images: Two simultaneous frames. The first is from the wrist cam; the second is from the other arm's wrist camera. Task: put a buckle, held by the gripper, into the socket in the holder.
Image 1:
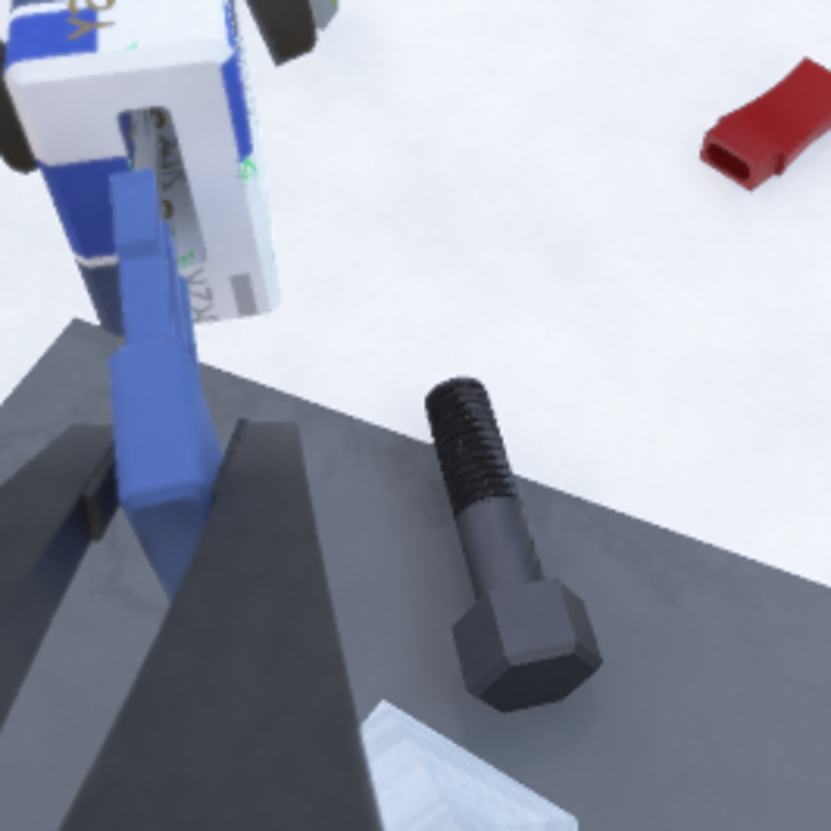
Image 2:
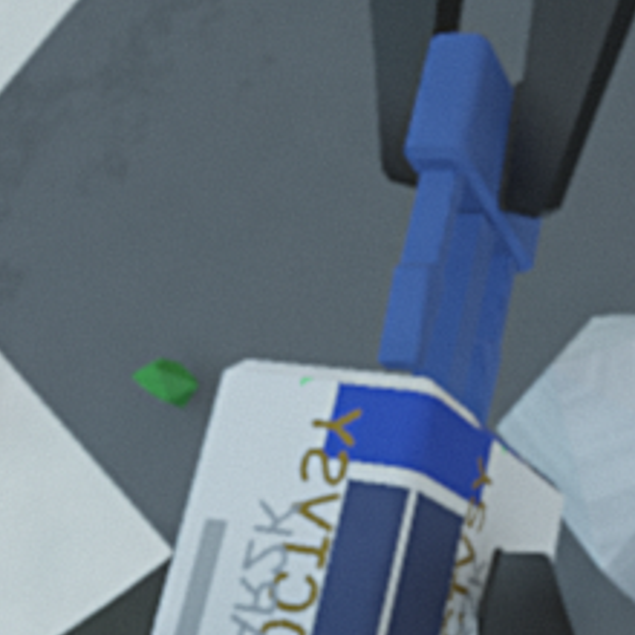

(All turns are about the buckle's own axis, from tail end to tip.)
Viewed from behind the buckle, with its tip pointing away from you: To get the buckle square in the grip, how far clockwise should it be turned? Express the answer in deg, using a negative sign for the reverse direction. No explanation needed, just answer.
-1
